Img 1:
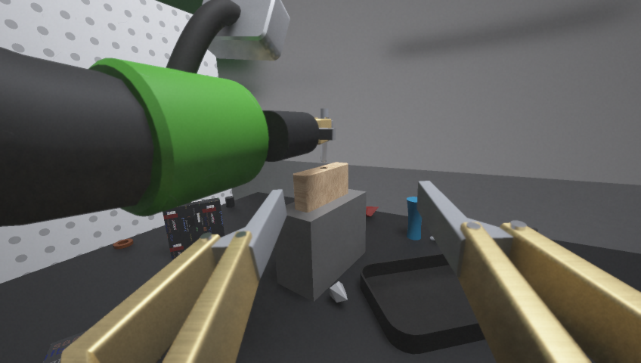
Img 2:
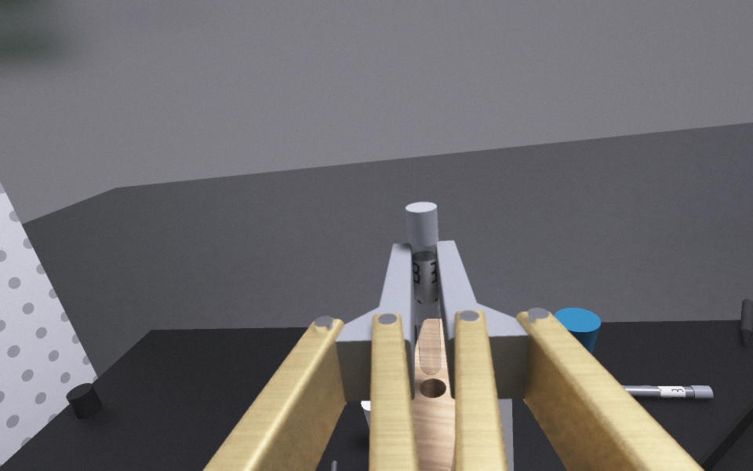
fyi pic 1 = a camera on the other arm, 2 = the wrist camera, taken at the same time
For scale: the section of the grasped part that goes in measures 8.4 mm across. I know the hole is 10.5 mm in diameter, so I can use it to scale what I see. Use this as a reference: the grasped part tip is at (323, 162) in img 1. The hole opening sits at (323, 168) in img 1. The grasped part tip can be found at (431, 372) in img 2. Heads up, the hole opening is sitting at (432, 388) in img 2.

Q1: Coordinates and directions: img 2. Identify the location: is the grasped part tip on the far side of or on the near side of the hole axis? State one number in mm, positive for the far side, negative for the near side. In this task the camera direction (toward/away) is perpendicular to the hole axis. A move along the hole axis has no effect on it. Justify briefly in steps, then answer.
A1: Img 2: bottom at (431, 372), hole at (432, 388)
Img 1: bottom at (323, 162), hole at (323, 168)
Let g be the gap along the axis, d the offset away from img 2's camera, and s the offset to the right in img 2
s ≈ 0.1 mm
In img 2 it looks 5.7 mm out along the axis: 0.73 g + 0.68 d = 5.7
In img 1 it looks 7.1 mm out along the axis: 0.98 g + 0.17 d - 0.07 s = 7.1
Solving: g = 7.1 mm, d = 0.7 mm
So: 0.7

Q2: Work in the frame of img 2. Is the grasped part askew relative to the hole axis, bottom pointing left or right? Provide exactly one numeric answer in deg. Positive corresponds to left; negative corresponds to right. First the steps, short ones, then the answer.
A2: Bottom at (431, 372)
50 mm back along its center line: (424, 255)
If it were straight, that would be at (418, 255)
The difference has a component of 5.8 px right
At about 2.95 px/mm, that's 5.8 / 2.95 = 2.0 mm
Its tail end leans asin(2.0 / 50) = 2° that way, so its bottom points left
So: 2

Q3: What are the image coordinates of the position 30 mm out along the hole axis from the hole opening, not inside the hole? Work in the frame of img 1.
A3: (323, 144)

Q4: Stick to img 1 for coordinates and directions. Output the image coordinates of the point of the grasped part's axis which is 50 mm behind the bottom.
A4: (324, 123)

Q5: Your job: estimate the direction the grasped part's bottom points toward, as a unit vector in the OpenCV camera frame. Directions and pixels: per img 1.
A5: [-0.01, 0.97, 0.25]

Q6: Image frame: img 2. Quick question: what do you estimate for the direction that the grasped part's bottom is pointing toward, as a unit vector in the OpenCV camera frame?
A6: [0.10, 0.92, 0.38]

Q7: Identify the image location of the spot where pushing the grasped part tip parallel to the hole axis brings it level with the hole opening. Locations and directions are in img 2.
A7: (432, 386)

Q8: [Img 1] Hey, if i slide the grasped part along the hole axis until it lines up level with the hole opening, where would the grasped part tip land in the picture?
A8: (323, 167)

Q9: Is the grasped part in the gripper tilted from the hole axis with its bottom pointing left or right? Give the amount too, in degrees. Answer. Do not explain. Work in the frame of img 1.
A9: Left, 2°

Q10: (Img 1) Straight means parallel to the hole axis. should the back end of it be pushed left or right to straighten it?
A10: left
